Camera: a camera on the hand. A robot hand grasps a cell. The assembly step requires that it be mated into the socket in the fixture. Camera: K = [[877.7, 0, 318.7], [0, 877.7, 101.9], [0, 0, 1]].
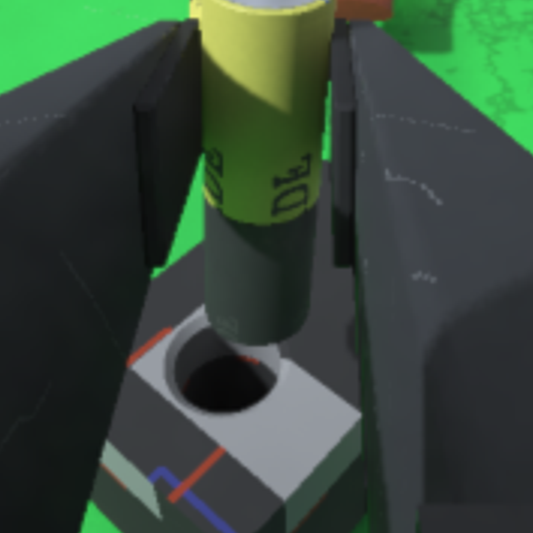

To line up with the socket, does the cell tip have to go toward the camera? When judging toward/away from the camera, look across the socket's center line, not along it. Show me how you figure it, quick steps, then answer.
Bottom at (257, 306), socket at (227, 360)
Gap along the axis ≈ 21.0 mm
Pushed straight in, it lands at (263, 393)
Its miss has a component of 37.4 px toward the camera
Scale that way ≈ 5.6 px/mm
Offset = 37.4 / 5.6 = 6.7 mm
So: no

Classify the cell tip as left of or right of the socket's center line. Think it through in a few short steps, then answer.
Bottom at (257, 306), socket at (227, 360)
Gap along the axis ≈ 21.0 mm
Pushed straight in, it lands at (263, 393)
Its miss has a component of 33.1 px right
Scale that way ≈ 6.5 px/mm
Offset = 33.1 / 6.5 = 5.1 mm
So: right

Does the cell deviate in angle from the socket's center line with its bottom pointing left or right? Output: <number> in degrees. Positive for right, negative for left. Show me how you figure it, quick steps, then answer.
Bottom at (257, 306)
30 mm back along its center line: (263, 131)
If it were straight, that would be at (245, 144)
The difference has a component of 19.6 px right
At about 8.58 px/mm, that's 19.6 / 8.58 = 2.3 mm
Its top leans asin(2.3 / 30) = 4° that way, so its bottom points left
So: -4

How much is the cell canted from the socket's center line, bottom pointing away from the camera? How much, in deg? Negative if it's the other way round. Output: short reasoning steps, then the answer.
Bottom at (257, 306)
30 mm back along its center line: (263, 131)
If it were straight, that would be at (245, 144)
The difference has a component of 11.6 px away from the camera
At about 5.67 px/mm, that's 11.6 / 5.67 = 2.0 mm
Its top leans asin(2.0 / 30) = 4° that way, so its bottom points toward the camera
So: -4
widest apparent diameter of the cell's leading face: 104 px
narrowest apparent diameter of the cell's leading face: 79 px
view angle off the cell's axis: 42°
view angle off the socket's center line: 35°
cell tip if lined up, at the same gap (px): (217, 273)
